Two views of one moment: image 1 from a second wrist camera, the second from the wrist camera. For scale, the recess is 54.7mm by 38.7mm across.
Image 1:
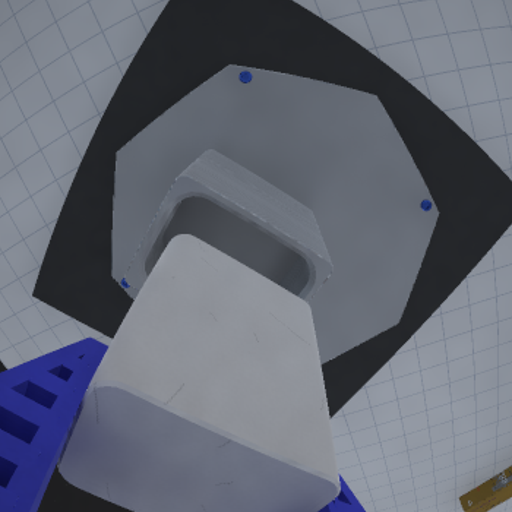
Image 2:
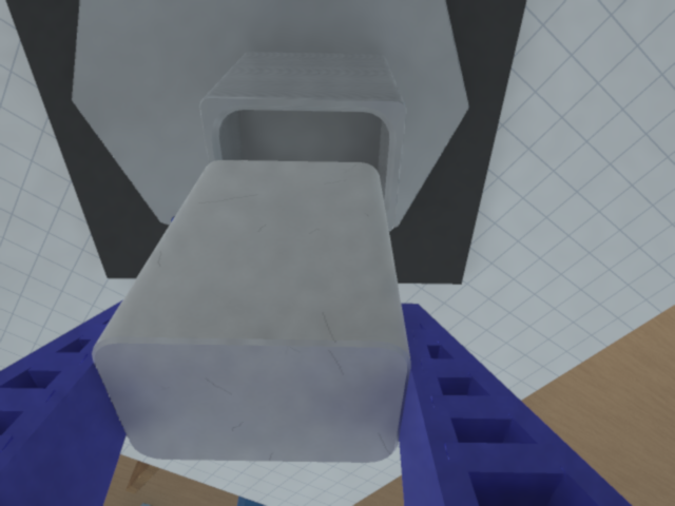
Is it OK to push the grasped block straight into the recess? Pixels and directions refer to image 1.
Yes. It's lined up and straight, so slide it straight in.
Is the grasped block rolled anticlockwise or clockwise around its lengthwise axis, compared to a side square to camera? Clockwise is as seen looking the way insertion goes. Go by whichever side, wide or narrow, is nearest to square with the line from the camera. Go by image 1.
Clockwise
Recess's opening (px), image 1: (225,272)
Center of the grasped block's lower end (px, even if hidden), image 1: (223,308)
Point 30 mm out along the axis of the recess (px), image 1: (216,314)
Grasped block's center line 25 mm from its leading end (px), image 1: (214,357)
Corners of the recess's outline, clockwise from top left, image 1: (184,188), (320,269), (261,345), (135,278)
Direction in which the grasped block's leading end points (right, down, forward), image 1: [0.01, -0.57, 0.82]
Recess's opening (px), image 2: (304,171)
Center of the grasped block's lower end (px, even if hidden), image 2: (293,212)
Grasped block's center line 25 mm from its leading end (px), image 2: (284,264)
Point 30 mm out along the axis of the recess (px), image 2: (297,217)
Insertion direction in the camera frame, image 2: [0.01, -0.57, 0.82]
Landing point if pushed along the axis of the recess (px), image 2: (300,173)
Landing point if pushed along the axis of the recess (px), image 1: (230,273)
